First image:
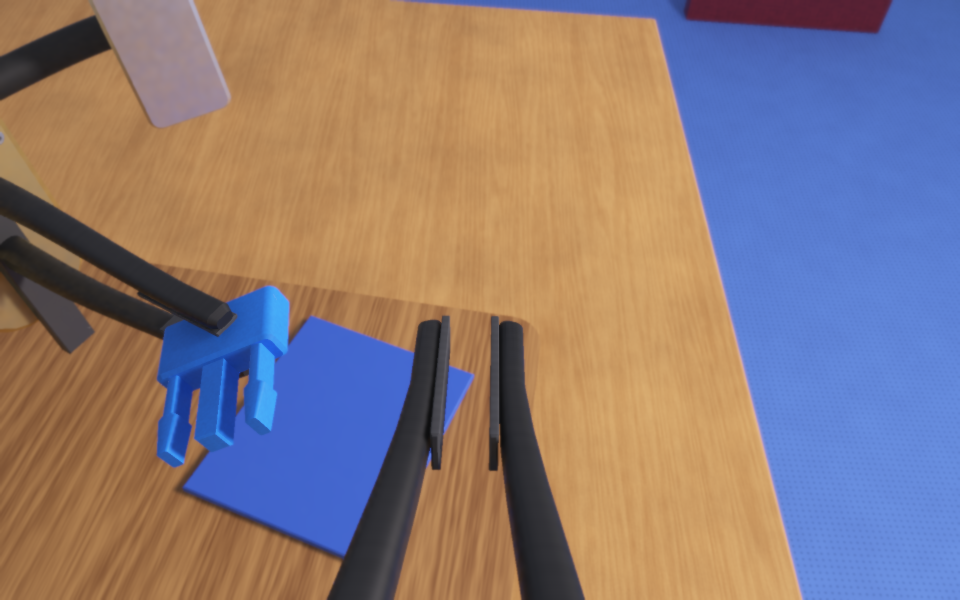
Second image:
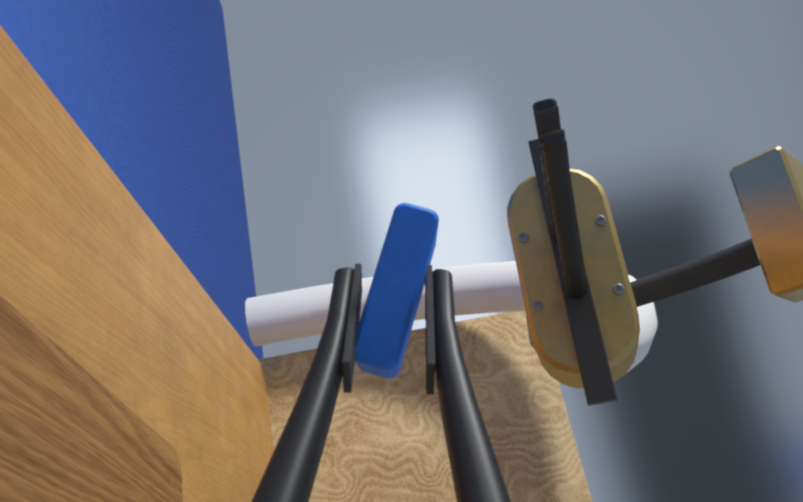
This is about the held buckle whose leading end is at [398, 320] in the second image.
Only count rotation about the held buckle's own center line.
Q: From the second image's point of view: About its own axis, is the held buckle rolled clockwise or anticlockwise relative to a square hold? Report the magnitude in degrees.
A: Clockwise, 15°

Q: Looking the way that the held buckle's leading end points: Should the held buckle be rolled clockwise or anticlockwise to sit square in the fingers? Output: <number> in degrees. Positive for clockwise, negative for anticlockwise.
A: -15

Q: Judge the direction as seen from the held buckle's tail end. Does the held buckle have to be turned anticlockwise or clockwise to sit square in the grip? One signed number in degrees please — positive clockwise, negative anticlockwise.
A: -15

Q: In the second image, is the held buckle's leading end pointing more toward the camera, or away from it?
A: Away
